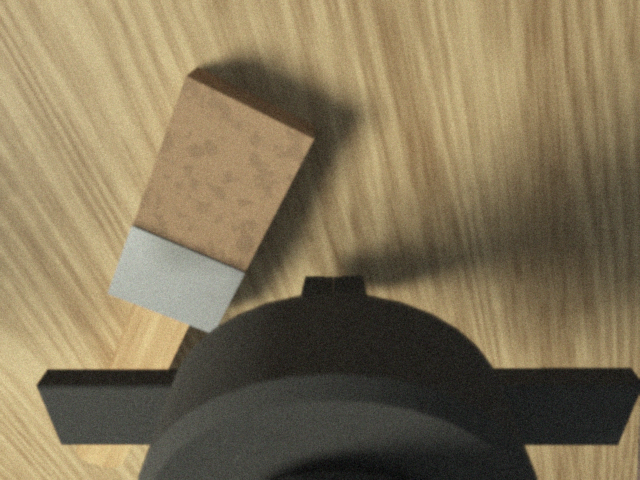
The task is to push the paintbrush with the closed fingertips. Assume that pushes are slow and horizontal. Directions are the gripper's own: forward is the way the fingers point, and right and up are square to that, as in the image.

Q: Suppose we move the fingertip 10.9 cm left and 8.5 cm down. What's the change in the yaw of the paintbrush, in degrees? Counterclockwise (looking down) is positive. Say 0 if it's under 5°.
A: -11

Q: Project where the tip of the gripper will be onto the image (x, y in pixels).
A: (63, 465)

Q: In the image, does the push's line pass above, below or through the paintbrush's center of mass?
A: Below it
